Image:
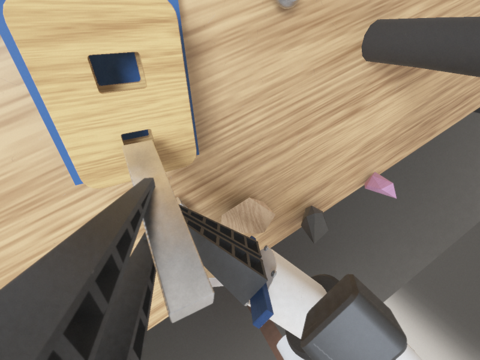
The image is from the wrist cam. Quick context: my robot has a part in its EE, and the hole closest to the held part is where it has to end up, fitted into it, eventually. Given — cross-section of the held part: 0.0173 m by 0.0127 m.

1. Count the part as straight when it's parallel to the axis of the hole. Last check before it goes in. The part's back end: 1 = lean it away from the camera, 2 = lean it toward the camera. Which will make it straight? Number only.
2
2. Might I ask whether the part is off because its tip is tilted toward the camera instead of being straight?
Yes
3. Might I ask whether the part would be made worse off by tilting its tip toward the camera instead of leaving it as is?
Yes
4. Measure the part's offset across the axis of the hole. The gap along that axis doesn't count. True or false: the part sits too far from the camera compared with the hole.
True
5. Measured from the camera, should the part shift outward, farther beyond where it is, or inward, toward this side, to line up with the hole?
Inward
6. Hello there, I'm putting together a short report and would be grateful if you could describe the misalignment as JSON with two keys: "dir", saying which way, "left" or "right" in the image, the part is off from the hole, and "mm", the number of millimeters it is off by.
{"dir": "left", "mm": 1.8}
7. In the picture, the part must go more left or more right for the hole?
More right
